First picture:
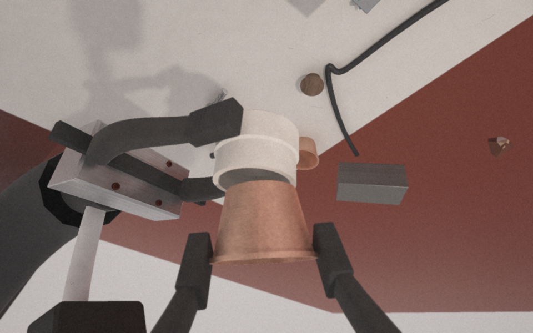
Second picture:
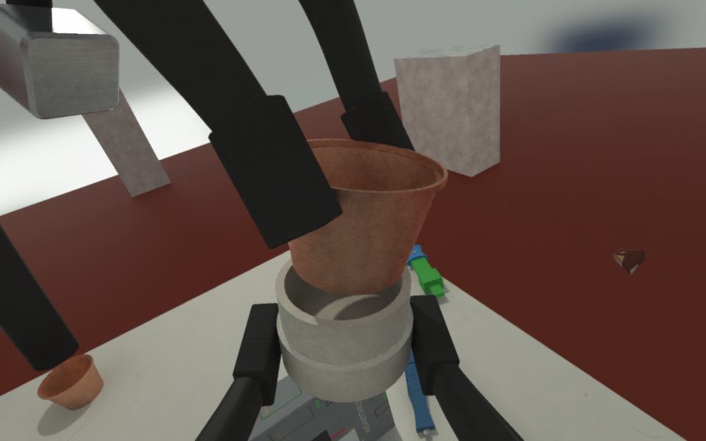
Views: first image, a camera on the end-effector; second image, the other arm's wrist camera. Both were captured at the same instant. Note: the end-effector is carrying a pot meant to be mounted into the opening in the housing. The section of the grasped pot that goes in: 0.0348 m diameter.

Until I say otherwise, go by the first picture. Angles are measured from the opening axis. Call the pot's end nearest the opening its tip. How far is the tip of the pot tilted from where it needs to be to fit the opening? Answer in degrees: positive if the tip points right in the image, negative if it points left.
-6.2°
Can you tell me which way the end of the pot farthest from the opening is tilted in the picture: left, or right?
Right
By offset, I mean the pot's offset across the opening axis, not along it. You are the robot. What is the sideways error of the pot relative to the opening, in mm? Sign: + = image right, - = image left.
+3 mm
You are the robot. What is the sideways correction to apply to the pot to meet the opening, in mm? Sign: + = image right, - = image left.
-3 mm
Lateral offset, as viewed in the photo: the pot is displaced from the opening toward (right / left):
Right
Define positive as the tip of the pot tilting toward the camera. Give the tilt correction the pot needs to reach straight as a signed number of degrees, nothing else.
-3.9
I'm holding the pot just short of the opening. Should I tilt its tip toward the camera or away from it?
Away from the camera.
